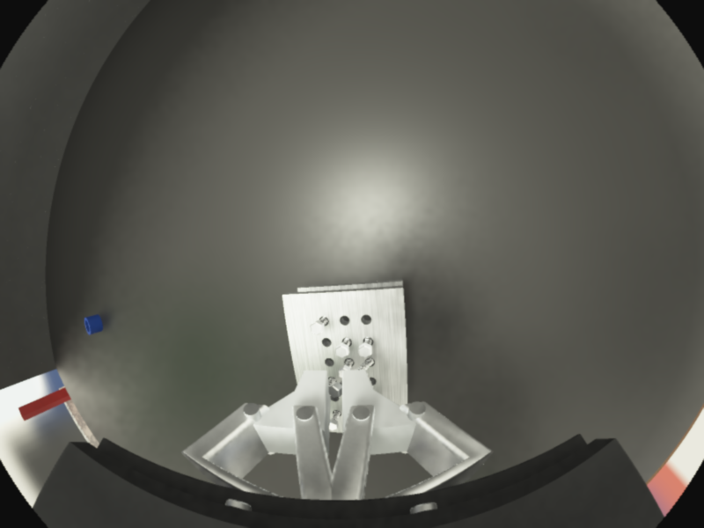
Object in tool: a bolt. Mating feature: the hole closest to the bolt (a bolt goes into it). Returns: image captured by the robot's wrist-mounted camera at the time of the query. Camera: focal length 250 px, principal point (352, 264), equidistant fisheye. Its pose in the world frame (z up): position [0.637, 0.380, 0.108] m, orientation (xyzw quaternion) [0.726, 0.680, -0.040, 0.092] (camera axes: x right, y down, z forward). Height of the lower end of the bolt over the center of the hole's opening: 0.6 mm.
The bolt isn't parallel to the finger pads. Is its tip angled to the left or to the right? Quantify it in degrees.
33 deg right

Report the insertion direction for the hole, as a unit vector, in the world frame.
[0.00, 0.00, -1.00]

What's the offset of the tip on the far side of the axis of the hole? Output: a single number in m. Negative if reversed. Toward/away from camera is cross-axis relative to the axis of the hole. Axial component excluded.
-0.0011

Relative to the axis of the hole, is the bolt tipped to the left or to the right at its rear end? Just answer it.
left

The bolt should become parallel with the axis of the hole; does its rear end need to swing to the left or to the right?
right

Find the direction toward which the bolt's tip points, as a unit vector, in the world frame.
[0.02, 0.35, -0.94]

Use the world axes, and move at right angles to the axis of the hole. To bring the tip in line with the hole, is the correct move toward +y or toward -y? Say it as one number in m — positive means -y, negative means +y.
+0.0005

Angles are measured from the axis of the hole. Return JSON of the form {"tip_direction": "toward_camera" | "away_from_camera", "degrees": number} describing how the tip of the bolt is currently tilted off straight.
{"tip_direction": "toward_camera", "degrees": 5}

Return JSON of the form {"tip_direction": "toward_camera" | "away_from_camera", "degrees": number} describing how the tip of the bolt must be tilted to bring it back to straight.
{"tip_direction": "away_from_camera", "degrees": 5}

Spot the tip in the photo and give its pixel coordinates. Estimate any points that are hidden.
(370, 361)

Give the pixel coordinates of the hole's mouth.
(369, 362)

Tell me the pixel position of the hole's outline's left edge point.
(364, 361)

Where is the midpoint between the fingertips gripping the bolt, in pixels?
(336, 387)

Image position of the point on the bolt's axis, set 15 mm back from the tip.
(352, 376)

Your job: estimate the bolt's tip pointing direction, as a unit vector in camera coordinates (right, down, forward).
[0.51, -0.08, 0.85]

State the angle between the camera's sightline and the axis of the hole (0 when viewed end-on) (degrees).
28

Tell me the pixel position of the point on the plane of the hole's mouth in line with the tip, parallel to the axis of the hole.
(370, 360)

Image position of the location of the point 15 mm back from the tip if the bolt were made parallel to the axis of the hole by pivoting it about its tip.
(365, 378)

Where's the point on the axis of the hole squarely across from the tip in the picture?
(369, 363)
